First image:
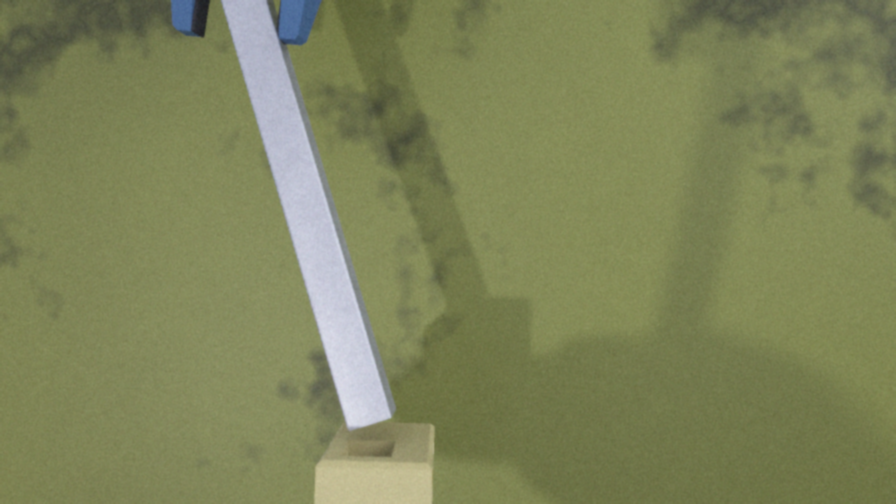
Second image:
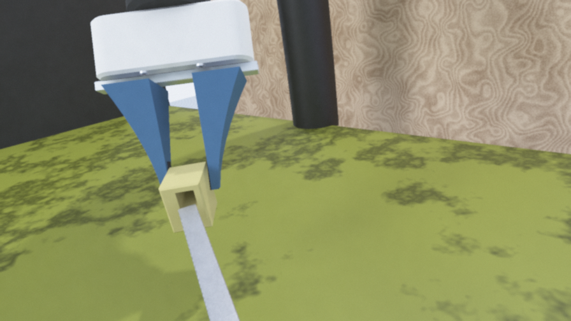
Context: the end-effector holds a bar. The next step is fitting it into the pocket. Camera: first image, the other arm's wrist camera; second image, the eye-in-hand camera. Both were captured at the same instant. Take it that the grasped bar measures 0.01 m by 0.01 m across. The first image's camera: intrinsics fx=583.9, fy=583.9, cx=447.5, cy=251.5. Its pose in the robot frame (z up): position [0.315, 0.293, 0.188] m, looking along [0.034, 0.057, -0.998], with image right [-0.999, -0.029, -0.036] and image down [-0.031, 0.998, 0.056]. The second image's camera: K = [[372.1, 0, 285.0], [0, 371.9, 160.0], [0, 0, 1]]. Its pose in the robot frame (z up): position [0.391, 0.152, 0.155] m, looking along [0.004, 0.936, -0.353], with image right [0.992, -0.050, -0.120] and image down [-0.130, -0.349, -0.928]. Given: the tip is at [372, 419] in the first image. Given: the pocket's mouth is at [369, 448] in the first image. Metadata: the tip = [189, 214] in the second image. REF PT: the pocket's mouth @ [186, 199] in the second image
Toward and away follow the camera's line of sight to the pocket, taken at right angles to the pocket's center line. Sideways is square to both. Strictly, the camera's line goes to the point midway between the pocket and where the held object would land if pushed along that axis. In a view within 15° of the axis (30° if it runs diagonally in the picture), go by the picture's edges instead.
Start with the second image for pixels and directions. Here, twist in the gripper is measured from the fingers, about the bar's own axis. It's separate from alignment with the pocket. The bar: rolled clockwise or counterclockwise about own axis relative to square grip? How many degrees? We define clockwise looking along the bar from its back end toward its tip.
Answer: Counterclockwise, 10°
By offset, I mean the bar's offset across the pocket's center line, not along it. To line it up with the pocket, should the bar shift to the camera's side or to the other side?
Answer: the camera's side
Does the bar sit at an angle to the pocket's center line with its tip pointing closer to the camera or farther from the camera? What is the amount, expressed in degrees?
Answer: Farther, 7°
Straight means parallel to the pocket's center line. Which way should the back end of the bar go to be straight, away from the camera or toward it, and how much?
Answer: Away from the camera, 7 degrees.
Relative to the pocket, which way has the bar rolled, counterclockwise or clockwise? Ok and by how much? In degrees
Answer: Clockwise, 1°
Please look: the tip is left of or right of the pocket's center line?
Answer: Right
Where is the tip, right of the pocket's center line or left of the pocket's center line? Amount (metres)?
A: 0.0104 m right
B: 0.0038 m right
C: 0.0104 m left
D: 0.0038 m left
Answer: B
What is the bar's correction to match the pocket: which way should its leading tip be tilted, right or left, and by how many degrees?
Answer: Right, 18 degrees
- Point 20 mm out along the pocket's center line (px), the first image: [372, 353]
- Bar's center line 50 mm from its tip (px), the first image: [309, 207]
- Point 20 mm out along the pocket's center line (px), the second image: [179, 219]
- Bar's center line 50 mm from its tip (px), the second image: [208, 270]
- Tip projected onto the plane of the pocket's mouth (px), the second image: [190, 210]
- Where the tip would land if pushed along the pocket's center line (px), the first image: [372, 438]
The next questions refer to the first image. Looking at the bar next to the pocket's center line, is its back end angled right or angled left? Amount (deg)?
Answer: Left, 19°
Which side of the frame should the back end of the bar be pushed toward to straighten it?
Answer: Right
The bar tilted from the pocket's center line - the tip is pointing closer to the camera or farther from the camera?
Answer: Closer
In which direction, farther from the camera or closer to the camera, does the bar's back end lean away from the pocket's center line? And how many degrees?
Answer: Farther, 5°
